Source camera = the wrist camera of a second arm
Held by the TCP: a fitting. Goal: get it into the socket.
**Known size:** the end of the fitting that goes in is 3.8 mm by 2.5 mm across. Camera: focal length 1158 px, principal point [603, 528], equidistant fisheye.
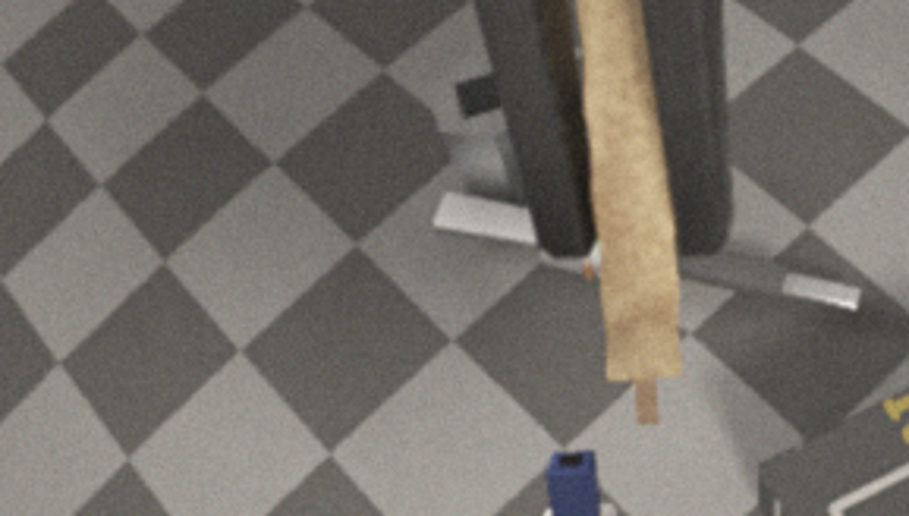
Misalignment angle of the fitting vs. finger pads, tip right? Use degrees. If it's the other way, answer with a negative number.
-1

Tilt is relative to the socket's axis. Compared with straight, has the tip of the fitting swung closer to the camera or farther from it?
farther

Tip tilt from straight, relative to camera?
2° away from the camera.

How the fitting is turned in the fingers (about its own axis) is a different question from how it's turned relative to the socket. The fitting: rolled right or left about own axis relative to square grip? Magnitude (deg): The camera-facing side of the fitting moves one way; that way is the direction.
Unclear from this view: probably between 8° left and 38° right. A closer look or another angle would help.

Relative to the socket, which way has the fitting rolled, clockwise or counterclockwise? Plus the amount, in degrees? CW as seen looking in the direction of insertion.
Can't tell exactly from this view: somewhere between 10° clockwise and 36° counterclockwise. I'd look again from closer, or from another side.

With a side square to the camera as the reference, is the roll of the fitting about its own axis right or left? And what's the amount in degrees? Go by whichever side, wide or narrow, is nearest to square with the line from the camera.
Hard to tell from this view: somewhere between 32° left and 14° right. I'd look again from closer, or from another side.
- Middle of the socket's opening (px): [571, 460]
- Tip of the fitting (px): [647, 419]
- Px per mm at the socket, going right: 8.4
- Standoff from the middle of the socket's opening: 0.44 cm
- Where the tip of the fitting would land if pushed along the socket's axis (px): [650, 454]
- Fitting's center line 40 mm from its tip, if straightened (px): [617, 73]
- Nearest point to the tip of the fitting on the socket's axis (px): [567, 425]
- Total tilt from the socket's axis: 3°
